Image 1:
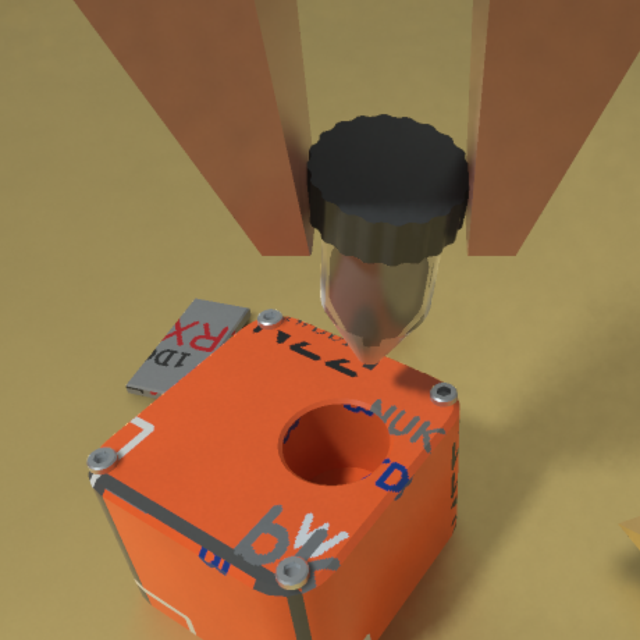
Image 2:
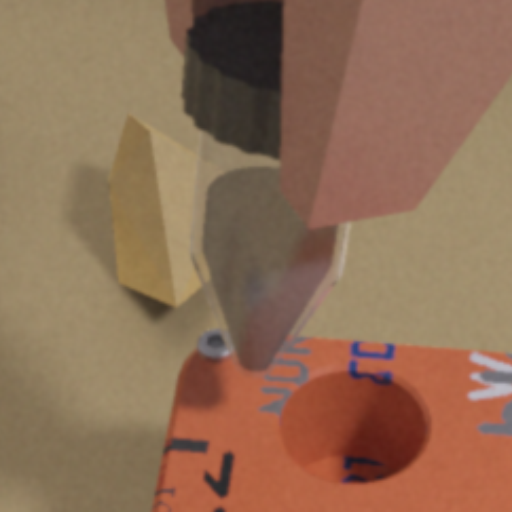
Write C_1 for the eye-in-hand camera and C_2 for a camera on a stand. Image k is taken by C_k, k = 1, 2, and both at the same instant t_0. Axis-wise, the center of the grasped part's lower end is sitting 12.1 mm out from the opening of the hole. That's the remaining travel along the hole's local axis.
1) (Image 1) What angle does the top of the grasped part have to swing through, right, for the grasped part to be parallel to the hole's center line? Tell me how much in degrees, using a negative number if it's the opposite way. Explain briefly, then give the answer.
Tip at [369, 354]
50 mm back along its center line: [389, 172]
If it were straight, that would be at [352, 137]
The difference has a component of 31.2 px right
At about 6.01 px/mm, that's 31.2 / 6.01 = 5.2 mm
Its top leans asin(5.2 / 50) = 6° that way, so its tip points left
Final answer: -6
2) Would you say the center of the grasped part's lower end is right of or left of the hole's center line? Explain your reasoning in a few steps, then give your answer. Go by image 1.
Tip at [369, 354], hole at [336, 440]
Gap along the axis ≈ 12.1 mm
Pushed straight in, it lands at [372, 394]
Its miss has a component of 40.8 px right
Scale that way ≈ 4.65 px/mm
Offset = 40.8 / 4.65 = 8.8 mm
Final answer: right
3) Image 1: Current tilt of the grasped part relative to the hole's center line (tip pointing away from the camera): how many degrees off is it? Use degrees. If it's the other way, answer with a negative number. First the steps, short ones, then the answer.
Tip at [369, 354]
50 mm back along its center line: [389, 172]
If it were straight, that would be at [352, 137]
The difference has a component of 30.2 px closer to the camera
At about 2.96 px/mm, that's 30.2 / 2.96 = 10.2 mm
Its top leans asin(10.2 / 50) = 12° that way, so its tip points farther from the camera
Final answer: 12
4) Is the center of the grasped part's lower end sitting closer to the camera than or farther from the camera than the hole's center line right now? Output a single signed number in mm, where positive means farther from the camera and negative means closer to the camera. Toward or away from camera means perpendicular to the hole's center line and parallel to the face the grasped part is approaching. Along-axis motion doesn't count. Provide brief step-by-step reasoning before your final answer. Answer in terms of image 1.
Image 1: tip at [369, 354], hole at [336, 440]
Image 2: tip at [253, 367], hole at [352, 422]
Let g be the gap along the axis, d the offset away from image 1's camera, and s the offset to the right in image 1
s ≈ 8.8 mm
In image 1 it looks 16.9 mm out along the axis: 0.67 g + 0.74 d - 0.03 s = 16.9
In image 2 it looks 7.4 mm out along the axis: 0.64 g - 0.47 d + 0.61 s = 7.4
Solving: g = 12.1 mm, d = 12.2 mm
Final answer: 12.2
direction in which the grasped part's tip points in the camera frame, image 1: [-0.12, 0.60, 0.79]
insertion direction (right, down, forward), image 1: [0.01, 0.74, 0.67]
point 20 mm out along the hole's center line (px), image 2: [357, 333]
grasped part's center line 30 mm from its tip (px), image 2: [275, 190]
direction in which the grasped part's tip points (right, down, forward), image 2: [-0.16, 0.76, 0.64]
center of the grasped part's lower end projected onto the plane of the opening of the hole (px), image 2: [255, 419]
